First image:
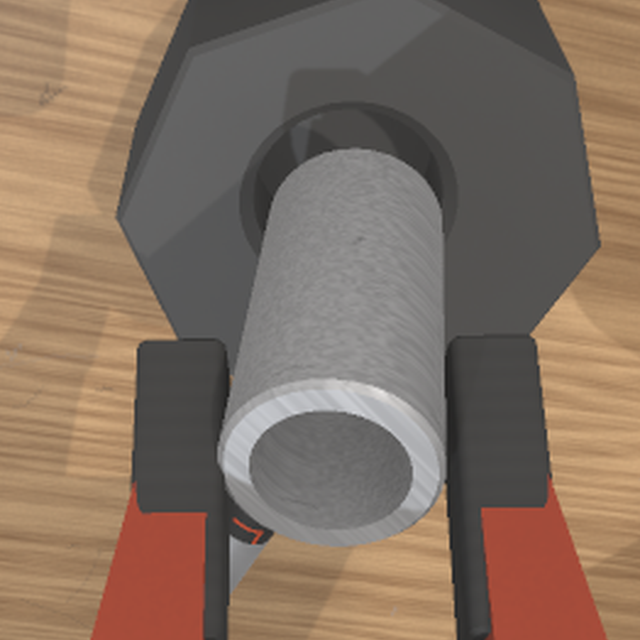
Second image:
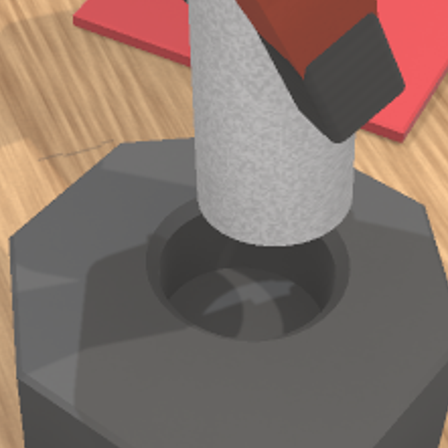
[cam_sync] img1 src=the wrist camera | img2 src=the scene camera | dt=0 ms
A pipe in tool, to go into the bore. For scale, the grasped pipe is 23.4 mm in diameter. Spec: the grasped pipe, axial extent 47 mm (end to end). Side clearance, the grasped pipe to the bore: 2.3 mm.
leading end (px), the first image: (355, 229)
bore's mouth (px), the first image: (348, 206)
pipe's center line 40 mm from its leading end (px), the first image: (335, 427)
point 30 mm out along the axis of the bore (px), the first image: (360, 330)
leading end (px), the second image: (274, 193)
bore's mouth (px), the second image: (247, 261)
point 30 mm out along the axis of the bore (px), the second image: (257, 123)
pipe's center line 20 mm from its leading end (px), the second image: (274, 87)
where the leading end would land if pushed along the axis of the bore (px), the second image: (269, 251)
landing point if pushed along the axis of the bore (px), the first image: (350, 180)

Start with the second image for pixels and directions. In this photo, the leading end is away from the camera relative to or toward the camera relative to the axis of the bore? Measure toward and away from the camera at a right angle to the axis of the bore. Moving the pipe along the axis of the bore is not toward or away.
away

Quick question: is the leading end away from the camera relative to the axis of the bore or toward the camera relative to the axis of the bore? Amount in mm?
away, 2.5 mm

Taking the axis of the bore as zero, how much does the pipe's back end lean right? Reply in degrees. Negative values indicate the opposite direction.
-4

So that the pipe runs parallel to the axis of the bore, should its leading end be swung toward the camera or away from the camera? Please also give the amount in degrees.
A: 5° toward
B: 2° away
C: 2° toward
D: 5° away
D

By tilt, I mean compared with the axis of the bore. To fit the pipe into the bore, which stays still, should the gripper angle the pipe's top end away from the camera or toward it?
Angle the top end 5 degrees toward the camera.

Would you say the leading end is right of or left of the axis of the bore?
right

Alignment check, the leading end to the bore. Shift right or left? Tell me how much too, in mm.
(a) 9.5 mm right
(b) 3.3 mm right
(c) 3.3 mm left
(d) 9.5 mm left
c
